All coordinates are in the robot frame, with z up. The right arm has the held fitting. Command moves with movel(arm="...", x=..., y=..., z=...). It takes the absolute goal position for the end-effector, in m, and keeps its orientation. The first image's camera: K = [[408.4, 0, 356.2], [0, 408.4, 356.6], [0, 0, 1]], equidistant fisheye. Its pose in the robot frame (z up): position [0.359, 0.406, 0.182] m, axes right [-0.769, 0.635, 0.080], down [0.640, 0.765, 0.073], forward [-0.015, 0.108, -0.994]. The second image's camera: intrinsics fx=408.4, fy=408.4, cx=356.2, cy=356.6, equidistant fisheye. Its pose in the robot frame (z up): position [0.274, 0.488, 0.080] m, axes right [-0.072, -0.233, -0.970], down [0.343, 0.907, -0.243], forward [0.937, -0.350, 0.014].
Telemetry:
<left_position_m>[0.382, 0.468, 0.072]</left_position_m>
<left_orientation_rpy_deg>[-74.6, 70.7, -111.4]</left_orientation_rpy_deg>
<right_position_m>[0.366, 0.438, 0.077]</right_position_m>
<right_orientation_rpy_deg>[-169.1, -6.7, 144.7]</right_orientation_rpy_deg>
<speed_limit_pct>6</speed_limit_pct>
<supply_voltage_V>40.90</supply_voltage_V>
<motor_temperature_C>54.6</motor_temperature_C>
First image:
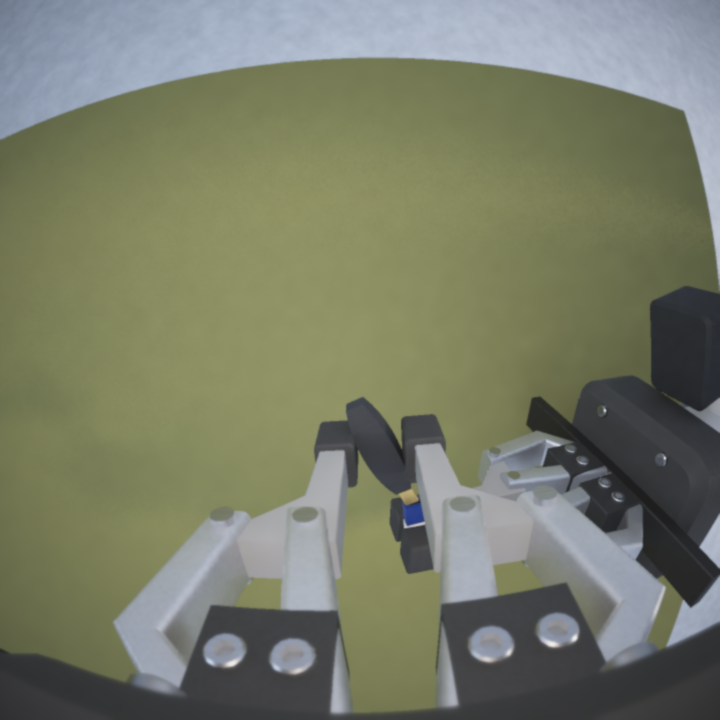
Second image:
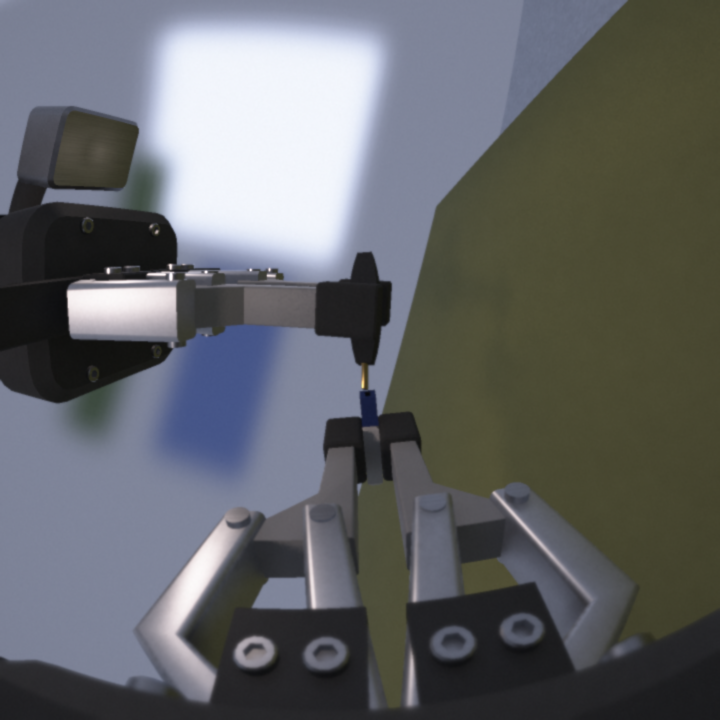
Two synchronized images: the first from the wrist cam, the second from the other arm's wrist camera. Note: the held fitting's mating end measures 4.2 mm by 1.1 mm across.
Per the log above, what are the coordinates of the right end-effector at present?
[0.366, 0.438, 0.077]
